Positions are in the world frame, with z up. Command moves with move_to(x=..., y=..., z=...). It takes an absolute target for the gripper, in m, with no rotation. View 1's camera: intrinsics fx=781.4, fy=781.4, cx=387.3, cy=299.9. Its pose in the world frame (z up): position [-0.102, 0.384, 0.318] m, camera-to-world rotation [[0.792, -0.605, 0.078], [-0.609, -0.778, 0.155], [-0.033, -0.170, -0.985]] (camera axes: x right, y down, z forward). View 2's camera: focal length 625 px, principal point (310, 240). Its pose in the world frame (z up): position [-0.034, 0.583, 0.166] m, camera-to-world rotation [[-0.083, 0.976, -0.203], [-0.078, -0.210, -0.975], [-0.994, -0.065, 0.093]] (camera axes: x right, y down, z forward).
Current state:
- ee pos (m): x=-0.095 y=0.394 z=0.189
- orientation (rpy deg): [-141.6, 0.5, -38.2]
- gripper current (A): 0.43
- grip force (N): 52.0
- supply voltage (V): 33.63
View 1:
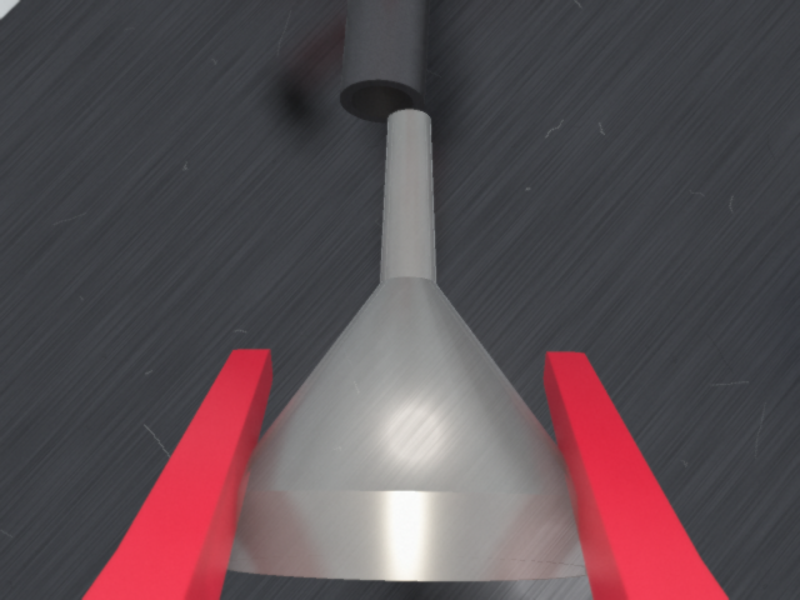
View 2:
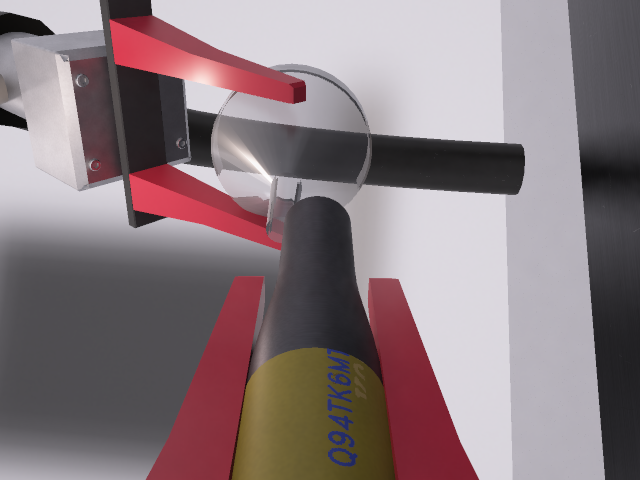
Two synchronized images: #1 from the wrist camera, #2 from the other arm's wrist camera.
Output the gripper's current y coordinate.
0.394

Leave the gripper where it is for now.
move_to(x=-0.095, y=0.394, z=0.189)
